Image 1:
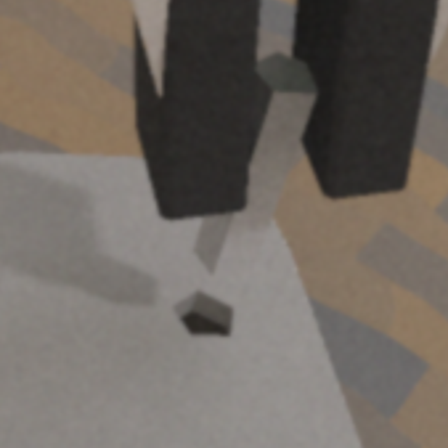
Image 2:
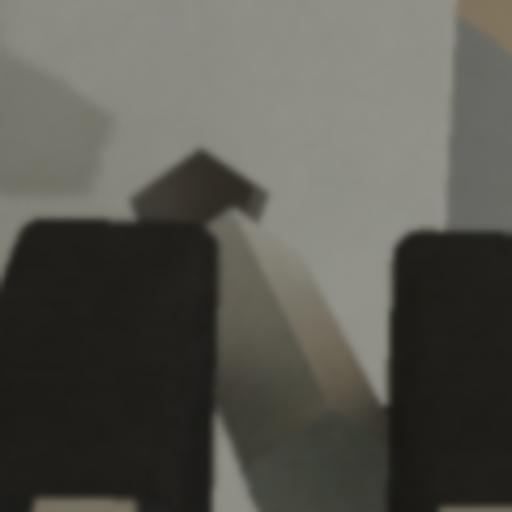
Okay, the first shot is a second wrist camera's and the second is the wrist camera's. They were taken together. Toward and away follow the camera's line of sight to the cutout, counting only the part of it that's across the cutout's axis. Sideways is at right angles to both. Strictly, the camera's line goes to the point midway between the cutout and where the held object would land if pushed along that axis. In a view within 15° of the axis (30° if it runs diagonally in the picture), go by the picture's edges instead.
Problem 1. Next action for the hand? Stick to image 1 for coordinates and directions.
It's lined up and straight, so slide it straight in.
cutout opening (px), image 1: (205, 315)
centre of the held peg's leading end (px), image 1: (225, 258)
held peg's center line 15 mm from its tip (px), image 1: (262, 148)
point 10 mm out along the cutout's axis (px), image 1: (227, 248)
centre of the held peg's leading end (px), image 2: (230, 277)
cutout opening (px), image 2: (199, 217)
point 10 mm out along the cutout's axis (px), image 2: (232, 286)
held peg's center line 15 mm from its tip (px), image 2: (287, 401)
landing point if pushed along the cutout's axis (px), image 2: (202, 218)
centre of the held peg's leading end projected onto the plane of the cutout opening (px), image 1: (206, 315)
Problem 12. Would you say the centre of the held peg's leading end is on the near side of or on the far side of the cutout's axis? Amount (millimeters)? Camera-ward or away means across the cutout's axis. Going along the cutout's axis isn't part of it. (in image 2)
0 mm
